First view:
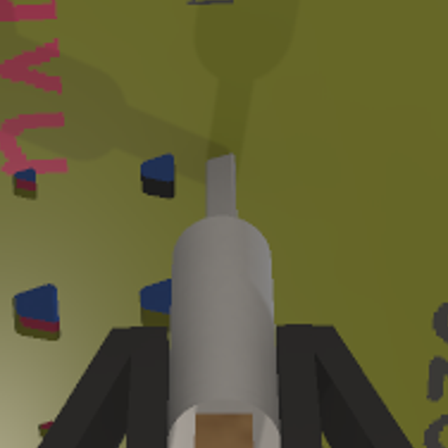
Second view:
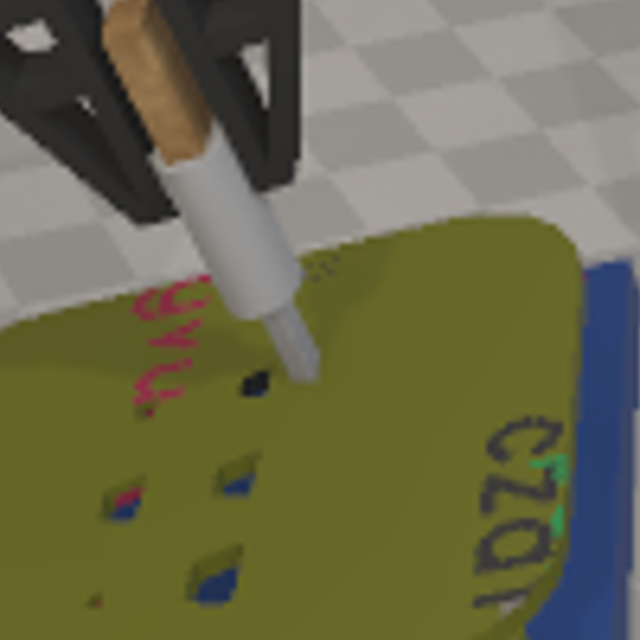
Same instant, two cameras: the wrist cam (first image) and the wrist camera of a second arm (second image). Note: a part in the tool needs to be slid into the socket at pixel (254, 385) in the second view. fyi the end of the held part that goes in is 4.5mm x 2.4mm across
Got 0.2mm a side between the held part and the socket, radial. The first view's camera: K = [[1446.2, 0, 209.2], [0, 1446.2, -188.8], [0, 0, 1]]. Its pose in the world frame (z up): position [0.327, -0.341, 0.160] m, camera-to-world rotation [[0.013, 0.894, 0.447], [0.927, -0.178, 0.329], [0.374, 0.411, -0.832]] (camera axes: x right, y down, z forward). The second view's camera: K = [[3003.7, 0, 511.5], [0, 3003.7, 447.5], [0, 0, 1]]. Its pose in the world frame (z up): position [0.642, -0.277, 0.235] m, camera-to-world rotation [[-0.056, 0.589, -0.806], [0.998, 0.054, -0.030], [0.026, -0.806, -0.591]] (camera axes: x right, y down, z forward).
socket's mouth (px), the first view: (157, 177)
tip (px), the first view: (220, 173)
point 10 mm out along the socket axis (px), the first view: (162, 263)
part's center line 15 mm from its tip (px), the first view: (222, 311)
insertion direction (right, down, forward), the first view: [-0.06, -0.45, 0.89]
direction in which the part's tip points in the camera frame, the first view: [0.00, -0.47, 0.88]
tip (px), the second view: (306, 369)
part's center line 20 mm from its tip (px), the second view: (221, 201)
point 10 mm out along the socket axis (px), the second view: (218, 300)
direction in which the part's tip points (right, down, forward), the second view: [0.35, 0.75, 0.56]
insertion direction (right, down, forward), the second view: [0.29, 0.78, 0.55]
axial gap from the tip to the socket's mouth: 0.3 mm
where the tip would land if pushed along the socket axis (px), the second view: (307, 372)
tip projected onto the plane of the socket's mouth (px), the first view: (220, 171)
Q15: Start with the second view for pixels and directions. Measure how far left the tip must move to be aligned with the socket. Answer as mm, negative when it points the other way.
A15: 5.1
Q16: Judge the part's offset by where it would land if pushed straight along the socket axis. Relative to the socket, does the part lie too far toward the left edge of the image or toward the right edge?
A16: It lies too far toward the right edge.
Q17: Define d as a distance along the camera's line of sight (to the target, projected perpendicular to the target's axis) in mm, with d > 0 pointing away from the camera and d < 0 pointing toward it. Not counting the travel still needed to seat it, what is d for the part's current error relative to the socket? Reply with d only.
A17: -1.5
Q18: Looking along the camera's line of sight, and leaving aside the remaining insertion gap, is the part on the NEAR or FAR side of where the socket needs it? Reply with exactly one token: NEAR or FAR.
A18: NEAR
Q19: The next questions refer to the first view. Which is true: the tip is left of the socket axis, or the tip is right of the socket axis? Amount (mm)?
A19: 5.3 mm right
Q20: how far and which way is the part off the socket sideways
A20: 5.3 mm right
